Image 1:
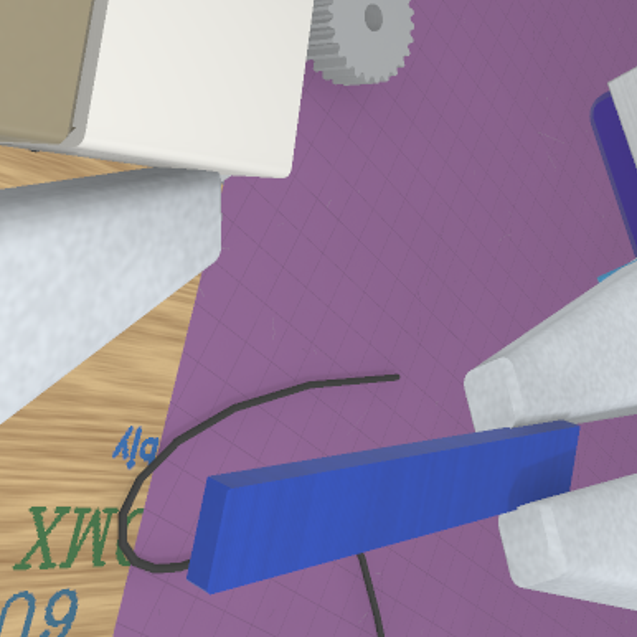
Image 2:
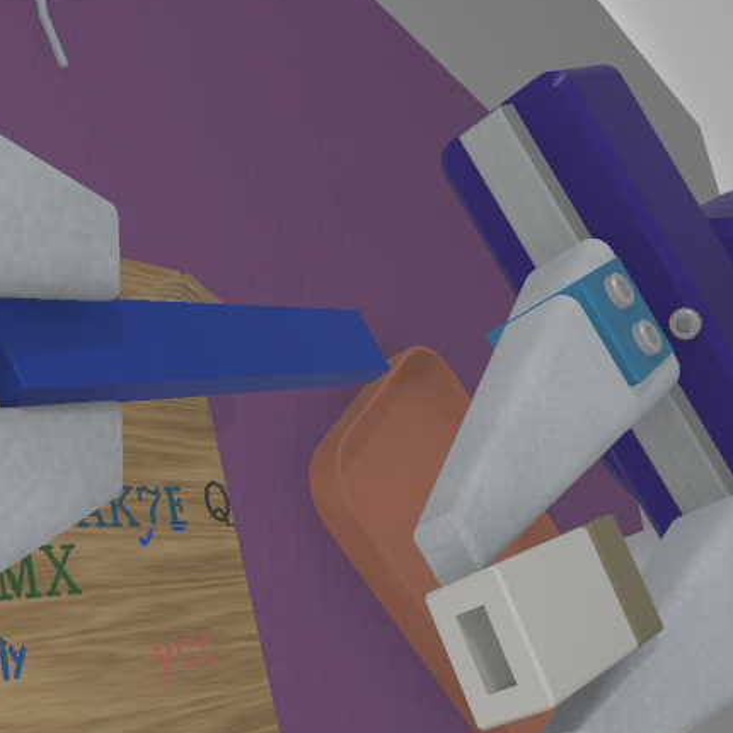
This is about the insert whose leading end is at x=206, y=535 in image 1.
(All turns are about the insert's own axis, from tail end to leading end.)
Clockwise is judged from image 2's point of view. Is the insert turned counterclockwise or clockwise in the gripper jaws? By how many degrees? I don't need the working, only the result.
32° counterclockwise
